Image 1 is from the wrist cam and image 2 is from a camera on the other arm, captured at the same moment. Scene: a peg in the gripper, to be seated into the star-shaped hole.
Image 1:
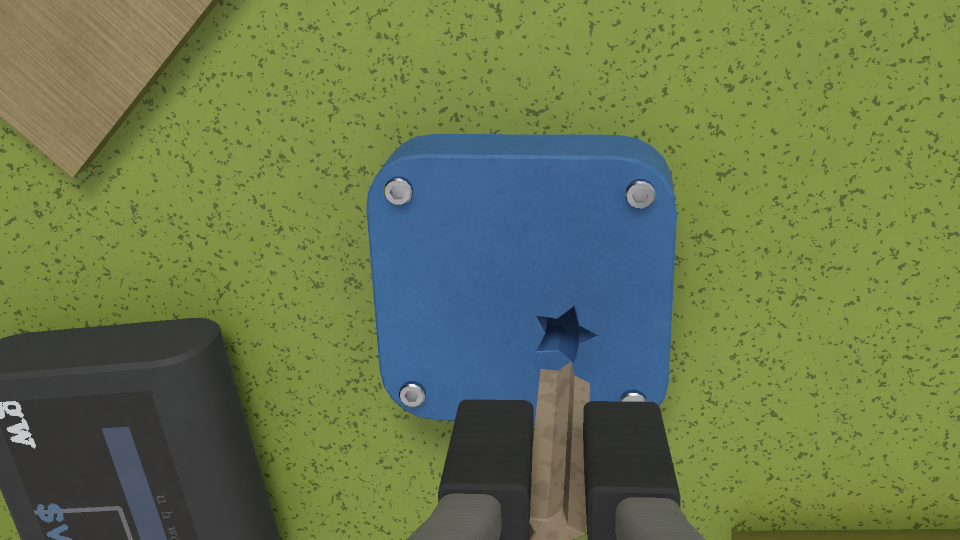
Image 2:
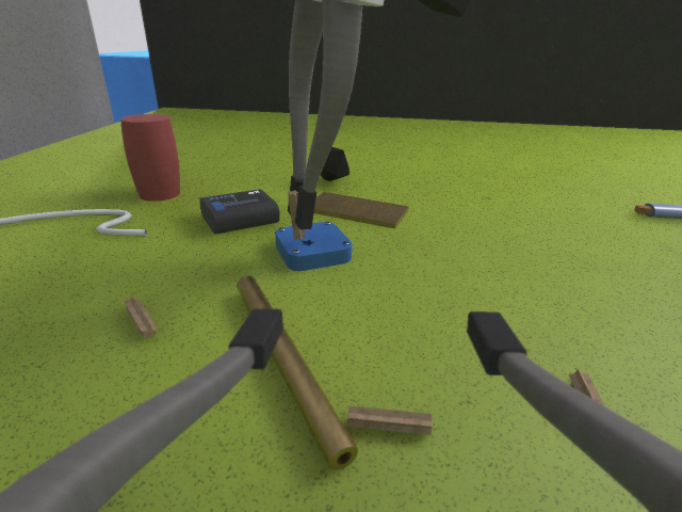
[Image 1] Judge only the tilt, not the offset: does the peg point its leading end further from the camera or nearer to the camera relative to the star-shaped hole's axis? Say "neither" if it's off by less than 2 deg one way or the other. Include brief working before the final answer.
Leading end at (562, 381)
30 mm back along its center line: (553, 517)
If it were straight, that would be at (549, 498)
The difference has a component of 19.0 px further from the camera
At about 6.32 px/mm, that's 19.0 / 6.32 = 3.0 mm
Its back end leans asin(3.0 / 30) = 6° that way, so its leading end points nearer to the camera
Final answer: nearer
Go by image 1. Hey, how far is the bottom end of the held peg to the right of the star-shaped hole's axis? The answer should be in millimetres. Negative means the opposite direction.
0.7
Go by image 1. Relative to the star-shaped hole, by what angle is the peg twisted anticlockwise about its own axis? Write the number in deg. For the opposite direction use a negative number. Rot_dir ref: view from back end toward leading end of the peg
0
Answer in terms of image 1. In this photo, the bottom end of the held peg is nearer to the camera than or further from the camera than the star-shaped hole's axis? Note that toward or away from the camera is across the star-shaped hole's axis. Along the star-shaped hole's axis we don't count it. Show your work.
Image 1: leading end at (562, 381), star-shaped hole at (563, 335)
Image 2: leading end at (299, 238), star-shaped hole at (307, 242)
Let g be the gap along the axis, d the offset away from image 1's camera, and s the offset to the right in image 1
s ≈ 0.7 mm
In image 1 it looks 7.2 mm out along the axis: 0.46 g + 0.89 d = 7.2
In image 2 it looks 3.2 mm out along the axis: 0.89 g - 0.09 d - 0.44 s = 3.2
Solving: g = 4.5 mm, d = 5.8 mm
Final answer: further
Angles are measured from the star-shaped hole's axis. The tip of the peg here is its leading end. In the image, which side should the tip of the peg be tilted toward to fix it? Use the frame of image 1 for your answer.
Right
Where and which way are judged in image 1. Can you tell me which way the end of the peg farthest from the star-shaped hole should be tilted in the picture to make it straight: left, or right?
Left
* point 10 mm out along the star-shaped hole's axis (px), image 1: (559, 365)
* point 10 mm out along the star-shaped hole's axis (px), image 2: (307, 229)
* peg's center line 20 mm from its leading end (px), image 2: (295, 211)
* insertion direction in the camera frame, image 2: [-0.03, 0.88, 0.47]
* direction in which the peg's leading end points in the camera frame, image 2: [0.06, 0.85, 0.52]
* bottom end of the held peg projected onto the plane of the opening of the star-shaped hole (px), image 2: (299, 243)
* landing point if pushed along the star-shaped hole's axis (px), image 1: (564, 367)
